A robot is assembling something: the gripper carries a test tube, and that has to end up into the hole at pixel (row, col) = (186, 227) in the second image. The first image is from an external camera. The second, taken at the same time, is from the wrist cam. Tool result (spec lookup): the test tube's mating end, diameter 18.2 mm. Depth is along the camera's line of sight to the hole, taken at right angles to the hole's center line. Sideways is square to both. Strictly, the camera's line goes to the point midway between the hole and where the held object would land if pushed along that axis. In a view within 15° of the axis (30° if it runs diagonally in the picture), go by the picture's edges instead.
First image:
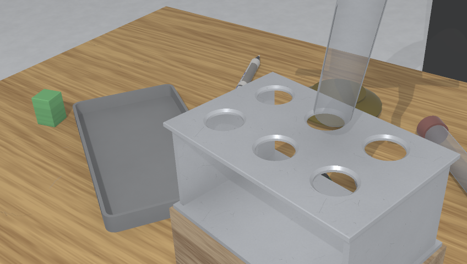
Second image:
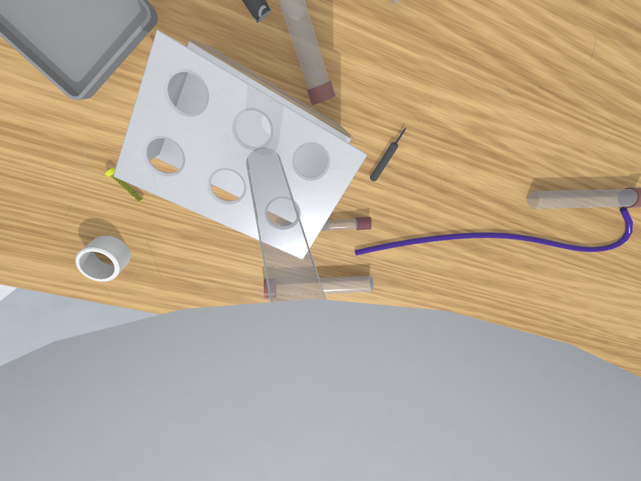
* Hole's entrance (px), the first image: (275, 147)
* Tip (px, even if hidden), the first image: (332, 113)
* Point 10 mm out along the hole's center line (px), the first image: (275, 129)
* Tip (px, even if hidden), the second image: (263, 162)
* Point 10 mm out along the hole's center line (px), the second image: (223, 192)
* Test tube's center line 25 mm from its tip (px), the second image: (270, 190)
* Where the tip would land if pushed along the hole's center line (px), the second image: (265, 157)
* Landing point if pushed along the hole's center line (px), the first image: (331, 135)
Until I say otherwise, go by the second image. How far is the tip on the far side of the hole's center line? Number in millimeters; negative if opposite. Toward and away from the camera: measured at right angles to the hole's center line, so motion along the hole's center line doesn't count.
-25.7
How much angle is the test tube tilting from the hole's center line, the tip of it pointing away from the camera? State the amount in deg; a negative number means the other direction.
-11
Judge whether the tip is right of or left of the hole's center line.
Right
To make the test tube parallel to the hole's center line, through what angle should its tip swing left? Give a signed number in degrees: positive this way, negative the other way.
-17
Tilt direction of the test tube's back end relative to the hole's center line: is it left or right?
Right
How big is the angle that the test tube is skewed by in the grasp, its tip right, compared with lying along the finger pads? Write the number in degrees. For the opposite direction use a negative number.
-15
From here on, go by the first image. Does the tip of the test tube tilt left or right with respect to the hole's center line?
Left
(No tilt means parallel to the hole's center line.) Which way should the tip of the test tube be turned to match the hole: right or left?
Right
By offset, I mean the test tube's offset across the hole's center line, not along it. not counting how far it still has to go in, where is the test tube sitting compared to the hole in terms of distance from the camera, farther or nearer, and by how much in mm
farther, 11.5 mm
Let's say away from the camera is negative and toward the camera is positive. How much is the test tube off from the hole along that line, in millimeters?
-11.5 mm
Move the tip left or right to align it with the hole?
Left
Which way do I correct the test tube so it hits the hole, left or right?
left
